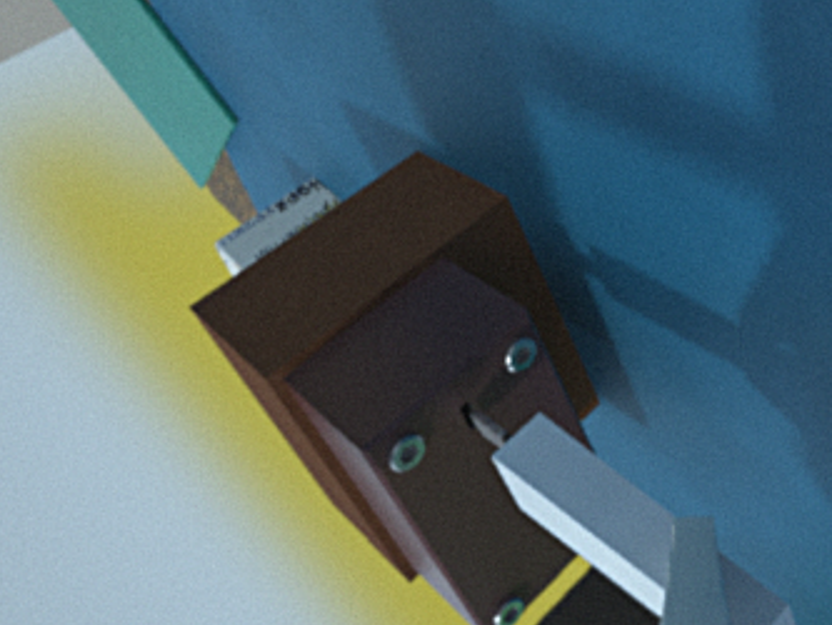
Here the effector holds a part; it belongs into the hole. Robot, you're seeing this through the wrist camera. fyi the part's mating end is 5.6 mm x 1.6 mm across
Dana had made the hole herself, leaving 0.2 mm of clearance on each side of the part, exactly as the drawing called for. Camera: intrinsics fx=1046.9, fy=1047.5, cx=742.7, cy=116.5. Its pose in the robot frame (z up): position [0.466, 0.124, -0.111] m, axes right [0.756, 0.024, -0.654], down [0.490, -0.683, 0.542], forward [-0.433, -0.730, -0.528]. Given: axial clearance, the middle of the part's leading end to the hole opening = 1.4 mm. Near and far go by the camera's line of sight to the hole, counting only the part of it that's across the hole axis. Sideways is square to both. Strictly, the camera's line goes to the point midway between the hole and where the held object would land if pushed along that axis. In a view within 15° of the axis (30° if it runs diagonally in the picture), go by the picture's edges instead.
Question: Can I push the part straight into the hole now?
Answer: Yes. It's lined up and straight, so push it straight in.
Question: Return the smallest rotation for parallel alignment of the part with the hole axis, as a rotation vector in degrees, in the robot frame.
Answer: [0, 0, 0]
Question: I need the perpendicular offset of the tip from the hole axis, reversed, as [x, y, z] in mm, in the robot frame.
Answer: [0.0, 0.0, 0.1]
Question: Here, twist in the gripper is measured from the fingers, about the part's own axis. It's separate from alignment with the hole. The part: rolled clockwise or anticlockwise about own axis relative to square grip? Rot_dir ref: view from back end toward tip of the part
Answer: anticlockwise
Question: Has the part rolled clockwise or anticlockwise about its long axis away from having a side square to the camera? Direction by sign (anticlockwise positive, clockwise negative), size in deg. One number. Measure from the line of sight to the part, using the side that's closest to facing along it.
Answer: -16
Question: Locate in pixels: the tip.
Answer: x=475, y=418
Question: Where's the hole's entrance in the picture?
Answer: x=470, y=415
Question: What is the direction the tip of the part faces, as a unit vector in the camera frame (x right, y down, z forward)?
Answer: [-0.72, -0.25, 0.64]
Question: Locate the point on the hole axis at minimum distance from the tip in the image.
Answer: x=474, y=418
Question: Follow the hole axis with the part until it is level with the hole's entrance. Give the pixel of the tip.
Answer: x=471, y=414
